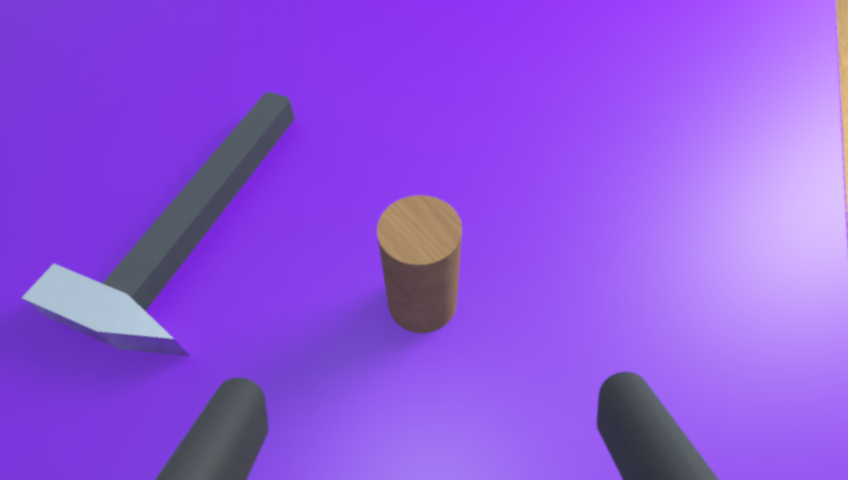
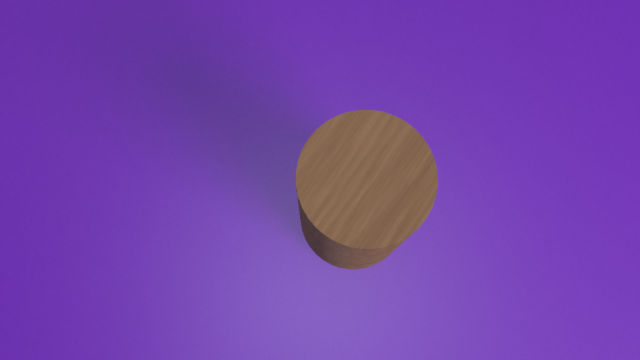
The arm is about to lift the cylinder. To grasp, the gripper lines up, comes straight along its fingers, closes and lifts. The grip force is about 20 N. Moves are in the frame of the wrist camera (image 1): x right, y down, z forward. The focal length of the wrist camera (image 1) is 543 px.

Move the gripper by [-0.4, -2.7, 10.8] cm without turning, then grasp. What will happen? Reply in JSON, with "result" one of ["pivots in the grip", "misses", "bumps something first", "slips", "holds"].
{"result": "slips"}
